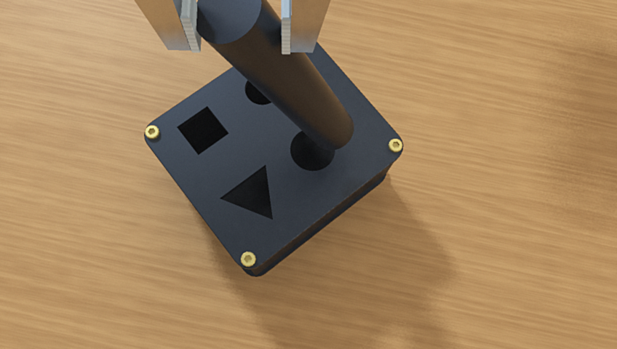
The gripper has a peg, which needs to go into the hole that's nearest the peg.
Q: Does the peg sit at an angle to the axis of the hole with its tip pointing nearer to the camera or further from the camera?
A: further
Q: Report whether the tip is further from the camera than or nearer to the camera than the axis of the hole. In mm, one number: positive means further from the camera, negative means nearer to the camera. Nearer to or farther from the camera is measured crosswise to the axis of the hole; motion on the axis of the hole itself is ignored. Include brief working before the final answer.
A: Tip at (332, 129), hole at (312, 149)
Gap along the axis ≈ 24.4 mm
Pushed straight in, it lands at (328, 146)
Its miss has a component of 5.8 px further from the camera
Scale that way ≈ 1.92 px/mm
Offset = 5.8 / 1.92 = 3.0 mm
So: 3.0
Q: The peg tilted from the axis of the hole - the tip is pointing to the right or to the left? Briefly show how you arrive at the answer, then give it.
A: Tip at (332, 129)
50 mm back along its center line: (295, 87)
If it were straight, that would be at (343, 79)
The difference has a component of 46.3 px to the left
At about 2.79 px/mm, that's 46.3 / 2.79 = 16.6 mm
Its top leans asin(16.6 / 50) = 19° that way, so its tip points to the right
So: right
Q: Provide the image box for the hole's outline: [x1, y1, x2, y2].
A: [290, 128, 335, 171]
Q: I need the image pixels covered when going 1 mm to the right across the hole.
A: 2.0
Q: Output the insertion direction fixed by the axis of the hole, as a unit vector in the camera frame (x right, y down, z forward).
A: [-0.04, 0.27, 0.96]
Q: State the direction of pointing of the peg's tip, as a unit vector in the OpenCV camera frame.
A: [0.31, 0.22, 0.92]
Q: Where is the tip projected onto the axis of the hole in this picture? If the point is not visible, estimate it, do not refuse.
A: (315, 132)
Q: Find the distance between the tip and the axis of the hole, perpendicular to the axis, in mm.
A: 8.1 mm
